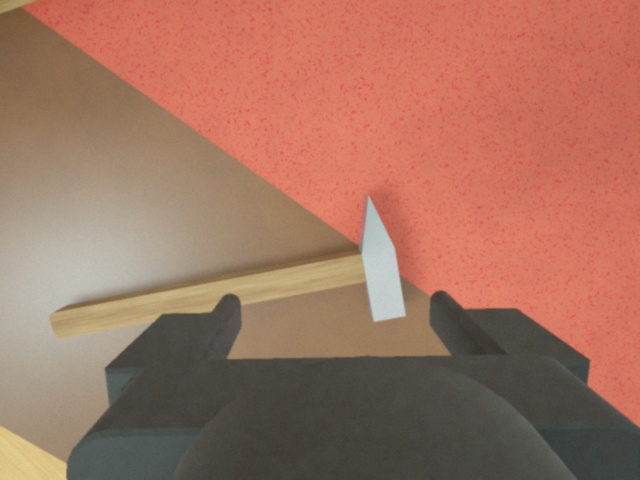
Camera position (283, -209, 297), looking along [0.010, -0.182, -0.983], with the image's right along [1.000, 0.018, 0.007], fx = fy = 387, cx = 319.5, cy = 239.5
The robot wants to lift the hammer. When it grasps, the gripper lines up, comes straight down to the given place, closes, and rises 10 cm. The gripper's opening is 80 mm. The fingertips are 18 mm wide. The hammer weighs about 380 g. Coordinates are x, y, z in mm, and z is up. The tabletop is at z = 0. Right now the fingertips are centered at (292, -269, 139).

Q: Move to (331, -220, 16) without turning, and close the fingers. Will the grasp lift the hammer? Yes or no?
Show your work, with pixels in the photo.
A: Open fingertips: (327, 185) and (438, 184)
Their height above the table: 16 mm
Way in: clear.
The fingers overlap it by 7 mm from their tips.
They only catch its edge, so the first finger pushes it aside.
Answer: No

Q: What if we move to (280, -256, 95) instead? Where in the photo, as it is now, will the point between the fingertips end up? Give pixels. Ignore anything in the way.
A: (310, 257)

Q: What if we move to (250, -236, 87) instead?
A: (254, 216)

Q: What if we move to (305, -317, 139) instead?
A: (361, 411)

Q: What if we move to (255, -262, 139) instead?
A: (248, 292)

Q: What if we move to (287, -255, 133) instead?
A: (323, 274)

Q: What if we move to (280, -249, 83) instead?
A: (309, 239)

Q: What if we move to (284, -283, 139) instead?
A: (315, 340)
